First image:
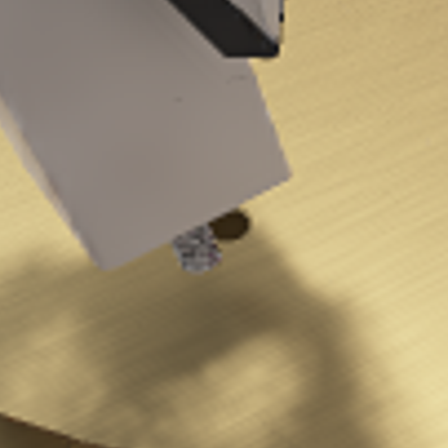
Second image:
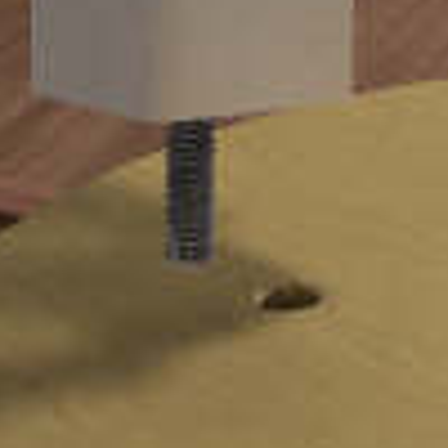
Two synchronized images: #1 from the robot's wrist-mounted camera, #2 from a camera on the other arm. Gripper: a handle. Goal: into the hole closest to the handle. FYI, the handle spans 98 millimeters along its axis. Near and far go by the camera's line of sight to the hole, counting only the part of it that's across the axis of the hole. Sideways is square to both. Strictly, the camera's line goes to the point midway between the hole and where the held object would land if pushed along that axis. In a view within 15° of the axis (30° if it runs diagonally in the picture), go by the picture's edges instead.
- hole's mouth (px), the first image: [226, 223]
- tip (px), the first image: [201, 259]
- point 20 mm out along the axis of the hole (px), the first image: [208, 135]
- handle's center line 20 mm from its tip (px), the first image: [155, 164]
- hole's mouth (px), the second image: [289, 296]
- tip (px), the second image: [190, 261]
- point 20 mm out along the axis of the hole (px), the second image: [280, 132]
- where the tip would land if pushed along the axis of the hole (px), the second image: [192, 296]
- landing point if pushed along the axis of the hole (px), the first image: [205, 277]

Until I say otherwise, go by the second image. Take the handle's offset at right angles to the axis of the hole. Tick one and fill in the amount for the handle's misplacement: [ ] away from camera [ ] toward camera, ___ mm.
Away from camera, 2 mm

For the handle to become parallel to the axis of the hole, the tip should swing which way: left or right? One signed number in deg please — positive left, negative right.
-3

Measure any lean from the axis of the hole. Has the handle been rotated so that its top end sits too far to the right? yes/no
yes

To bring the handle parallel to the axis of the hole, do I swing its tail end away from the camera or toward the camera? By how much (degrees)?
9° toward

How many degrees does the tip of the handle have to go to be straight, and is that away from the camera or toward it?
9°, away from the camera

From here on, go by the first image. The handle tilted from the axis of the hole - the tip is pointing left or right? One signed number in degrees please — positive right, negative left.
8

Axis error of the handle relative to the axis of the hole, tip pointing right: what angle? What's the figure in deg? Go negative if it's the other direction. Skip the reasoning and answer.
8

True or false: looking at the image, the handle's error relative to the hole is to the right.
False

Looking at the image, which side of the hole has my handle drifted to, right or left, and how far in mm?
Left, 5 mm
